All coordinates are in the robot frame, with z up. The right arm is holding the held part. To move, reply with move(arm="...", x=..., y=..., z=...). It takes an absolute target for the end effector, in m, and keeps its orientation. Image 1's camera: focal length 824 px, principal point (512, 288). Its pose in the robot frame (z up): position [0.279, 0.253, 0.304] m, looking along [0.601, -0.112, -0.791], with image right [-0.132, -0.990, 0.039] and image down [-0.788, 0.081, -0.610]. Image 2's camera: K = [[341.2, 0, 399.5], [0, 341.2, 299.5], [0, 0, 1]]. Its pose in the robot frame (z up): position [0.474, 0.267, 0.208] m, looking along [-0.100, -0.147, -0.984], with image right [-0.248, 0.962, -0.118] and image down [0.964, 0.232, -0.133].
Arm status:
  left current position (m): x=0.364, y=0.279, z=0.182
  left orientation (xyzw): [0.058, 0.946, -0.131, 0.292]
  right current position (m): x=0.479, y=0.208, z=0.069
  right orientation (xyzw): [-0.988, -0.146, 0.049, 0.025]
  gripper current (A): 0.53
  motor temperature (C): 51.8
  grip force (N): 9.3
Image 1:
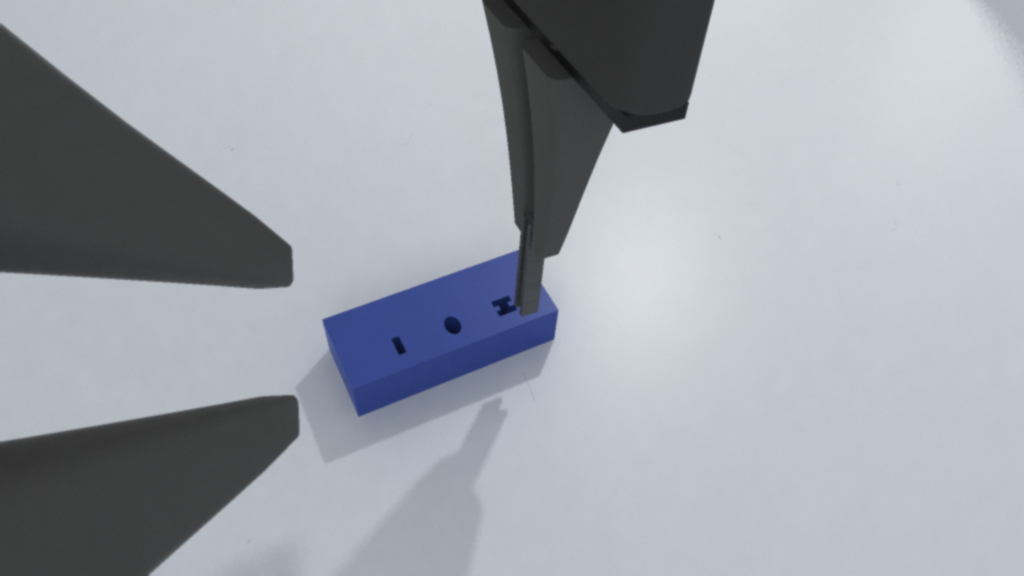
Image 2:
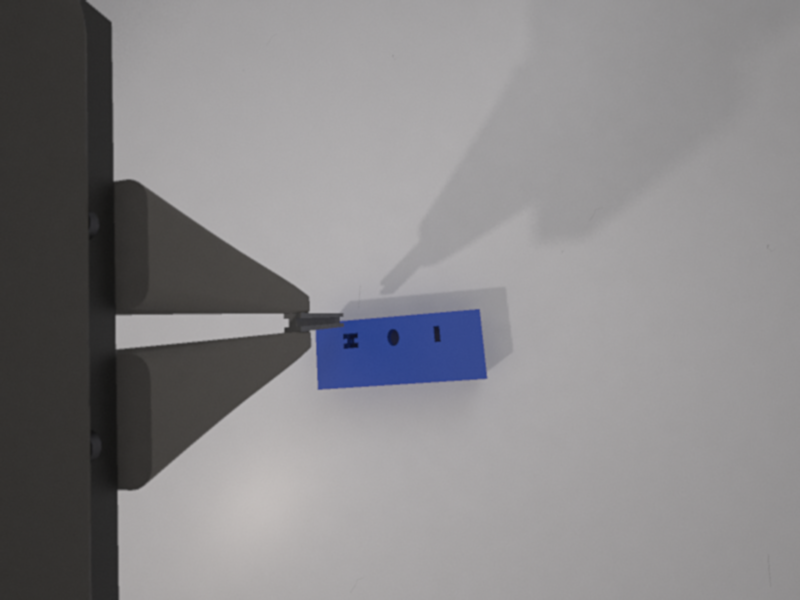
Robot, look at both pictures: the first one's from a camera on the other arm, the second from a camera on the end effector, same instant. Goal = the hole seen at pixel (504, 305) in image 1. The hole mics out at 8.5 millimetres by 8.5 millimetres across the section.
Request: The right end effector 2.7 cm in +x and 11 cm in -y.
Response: move(arm="right", x=0.506, y=0.098, z=0.069)
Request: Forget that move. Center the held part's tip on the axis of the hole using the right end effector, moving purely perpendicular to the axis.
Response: move(arm="right", x=0.488, y=0.216, z=0.069)
